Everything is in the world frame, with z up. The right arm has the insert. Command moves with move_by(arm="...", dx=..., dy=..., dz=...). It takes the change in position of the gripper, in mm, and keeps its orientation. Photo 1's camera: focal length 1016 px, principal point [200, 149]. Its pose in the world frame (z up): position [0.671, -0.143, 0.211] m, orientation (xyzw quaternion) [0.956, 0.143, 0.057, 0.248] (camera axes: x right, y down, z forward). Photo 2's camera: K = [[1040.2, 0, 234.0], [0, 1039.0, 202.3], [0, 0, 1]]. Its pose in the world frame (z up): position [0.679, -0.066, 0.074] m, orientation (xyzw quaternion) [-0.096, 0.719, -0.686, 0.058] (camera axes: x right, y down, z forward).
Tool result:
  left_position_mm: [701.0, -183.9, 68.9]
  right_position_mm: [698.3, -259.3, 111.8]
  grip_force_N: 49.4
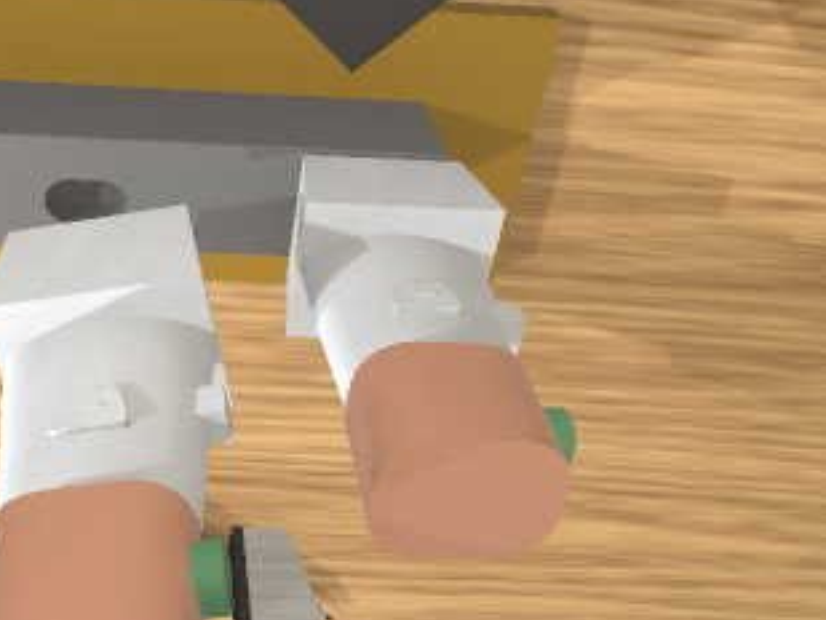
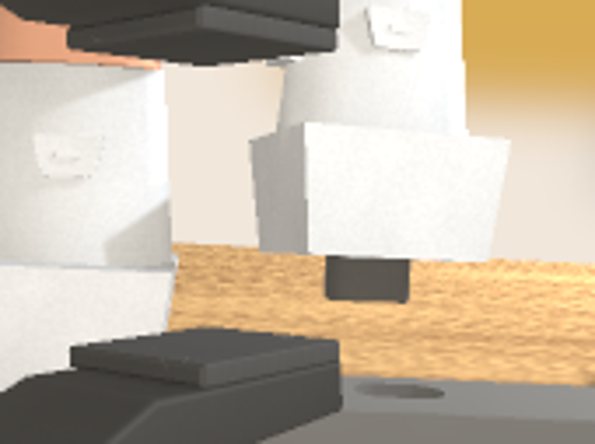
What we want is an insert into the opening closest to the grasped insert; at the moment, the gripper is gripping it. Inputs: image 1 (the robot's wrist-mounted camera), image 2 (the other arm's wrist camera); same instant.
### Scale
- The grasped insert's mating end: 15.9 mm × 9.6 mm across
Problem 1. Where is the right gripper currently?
[698.3, -259.3, 111.8]
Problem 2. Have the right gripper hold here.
move_by(arm="right", dx=0.0, dy=0.0, dz=0.0)
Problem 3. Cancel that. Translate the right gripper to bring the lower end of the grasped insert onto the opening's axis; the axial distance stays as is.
move_by(arm="right", dx=-6.5, dy=-2.0, dz=0.0)
